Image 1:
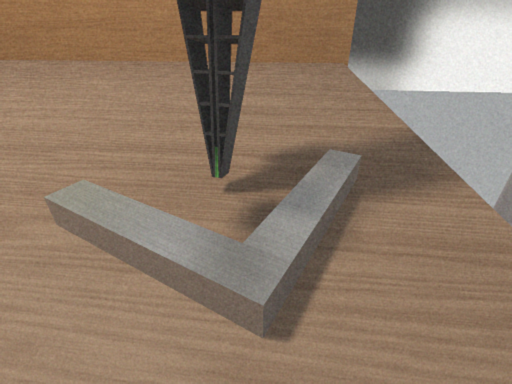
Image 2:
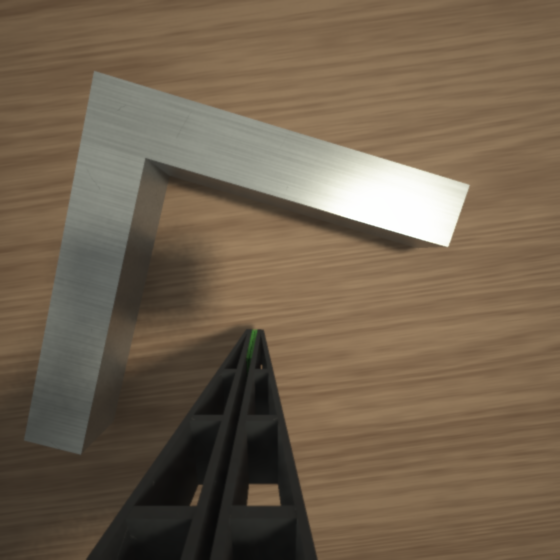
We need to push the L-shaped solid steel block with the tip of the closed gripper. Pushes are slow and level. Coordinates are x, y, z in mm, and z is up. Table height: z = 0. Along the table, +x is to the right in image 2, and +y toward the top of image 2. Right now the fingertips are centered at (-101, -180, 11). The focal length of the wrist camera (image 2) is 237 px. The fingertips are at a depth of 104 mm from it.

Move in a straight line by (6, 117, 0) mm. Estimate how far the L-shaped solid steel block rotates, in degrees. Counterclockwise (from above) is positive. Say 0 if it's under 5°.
24
